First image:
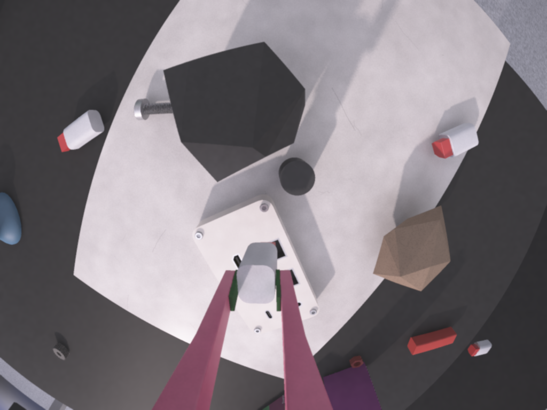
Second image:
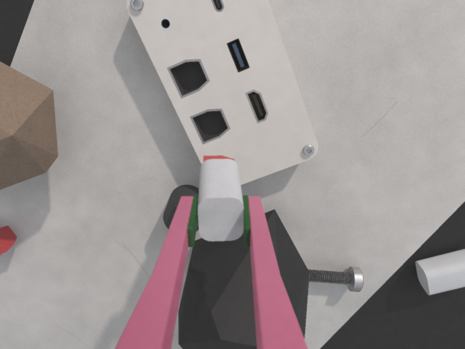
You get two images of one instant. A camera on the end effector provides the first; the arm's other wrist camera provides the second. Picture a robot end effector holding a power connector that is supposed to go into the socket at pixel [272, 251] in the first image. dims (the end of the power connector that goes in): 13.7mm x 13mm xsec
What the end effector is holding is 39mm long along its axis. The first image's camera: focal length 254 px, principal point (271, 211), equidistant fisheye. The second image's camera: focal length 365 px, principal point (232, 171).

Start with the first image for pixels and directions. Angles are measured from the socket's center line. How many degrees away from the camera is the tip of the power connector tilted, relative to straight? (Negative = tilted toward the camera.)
6°

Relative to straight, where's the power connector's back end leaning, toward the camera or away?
It's leaning toward the camera.

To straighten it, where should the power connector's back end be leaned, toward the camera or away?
It should be leaned away from the camera.

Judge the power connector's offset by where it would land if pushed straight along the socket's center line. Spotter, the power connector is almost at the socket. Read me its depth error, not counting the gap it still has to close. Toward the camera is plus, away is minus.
+13 mm

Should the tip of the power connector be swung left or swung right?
It should be swung left.

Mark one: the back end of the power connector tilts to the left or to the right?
left

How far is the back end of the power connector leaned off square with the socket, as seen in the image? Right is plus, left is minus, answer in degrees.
-4°

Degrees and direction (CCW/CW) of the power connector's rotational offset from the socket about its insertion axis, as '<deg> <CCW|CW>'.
23 CW

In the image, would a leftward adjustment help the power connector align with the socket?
No
